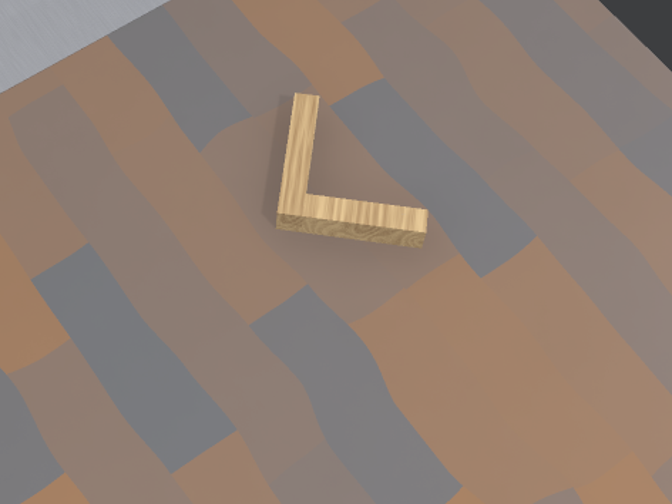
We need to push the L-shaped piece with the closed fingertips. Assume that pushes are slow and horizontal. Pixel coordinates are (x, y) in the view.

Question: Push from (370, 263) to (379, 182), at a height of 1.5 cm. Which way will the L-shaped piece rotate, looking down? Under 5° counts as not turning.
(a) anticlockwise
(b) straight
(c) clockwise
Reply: a
